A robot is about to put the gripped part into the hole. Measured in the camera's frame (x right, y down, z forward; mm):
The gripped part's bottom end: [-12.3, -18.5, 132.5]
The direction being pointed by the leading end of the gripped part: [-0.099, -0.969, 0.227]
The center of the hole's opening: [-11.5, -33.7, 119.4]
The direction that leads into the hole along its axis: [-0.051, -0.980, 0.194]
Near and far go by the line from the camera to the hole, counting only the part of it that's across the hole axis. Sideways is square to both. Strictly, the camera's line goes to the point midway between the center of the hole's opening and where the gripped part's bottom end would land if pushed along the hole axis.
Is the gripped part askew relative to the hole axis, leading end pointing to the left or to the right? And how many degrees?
3° left
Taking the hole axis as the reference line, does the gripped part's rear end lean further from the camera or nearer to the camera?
nearer
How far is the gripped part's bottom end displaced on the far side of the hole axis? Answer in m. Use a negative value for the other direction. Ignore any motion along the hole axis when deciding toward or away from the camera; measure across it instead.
+0.016
